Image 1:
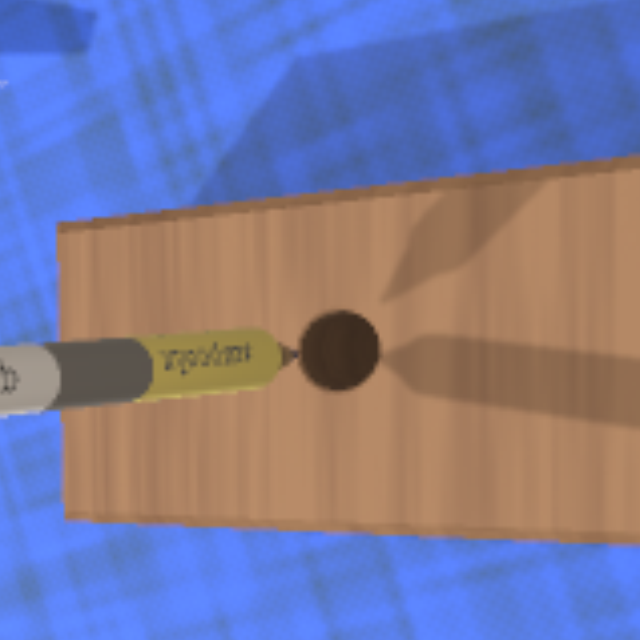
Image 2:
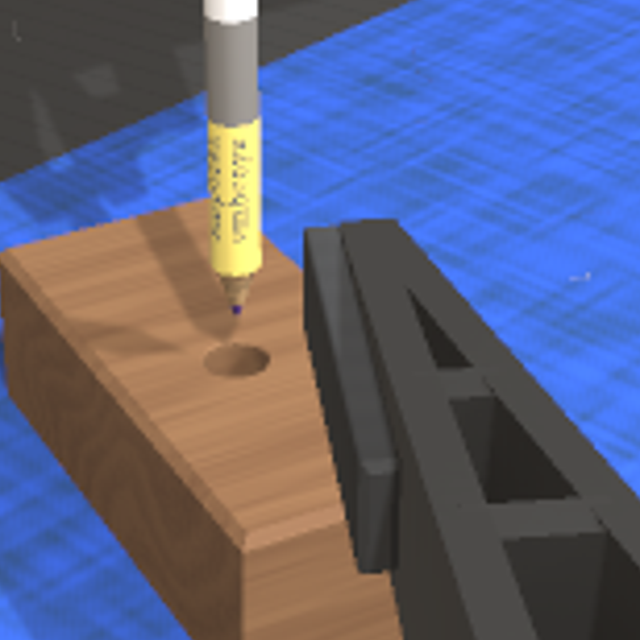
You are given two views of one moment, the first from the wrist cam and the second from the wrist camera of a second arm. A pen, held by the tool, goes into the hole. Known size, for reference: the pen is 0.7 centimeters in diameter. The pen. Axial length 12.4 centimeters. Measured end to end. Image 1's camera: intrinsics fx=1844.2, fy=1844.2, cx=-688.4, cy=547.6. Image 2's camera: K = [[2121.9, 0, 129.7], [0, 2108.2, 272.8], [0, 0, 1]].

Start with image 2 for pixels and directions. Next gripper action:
It's lined up and straight, so push it straight in.
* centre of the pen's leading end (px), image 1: x=295, y=354
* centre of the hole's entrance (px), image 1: x=338, y=350
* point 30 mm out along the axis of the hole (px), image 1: x=183, y=364
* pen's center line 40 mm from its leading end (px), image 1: x=74, y=374
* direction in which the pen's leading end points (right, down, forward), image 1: [0.85, -0.11, 0.51]
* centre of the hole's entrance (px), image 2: x=235, y=359
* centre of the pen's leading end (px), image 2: x=236, y=315
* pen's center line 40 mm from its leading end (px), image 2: x=231, y=60
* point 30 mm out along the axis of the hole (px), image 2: x=231, y=176
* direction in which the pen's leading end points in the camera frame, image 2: [0.04, 0.86, 0.51]
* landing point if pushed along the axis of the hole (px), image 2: x=237, y=360
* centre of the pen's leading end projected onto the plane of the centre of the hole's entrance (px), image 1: x=333, y=351
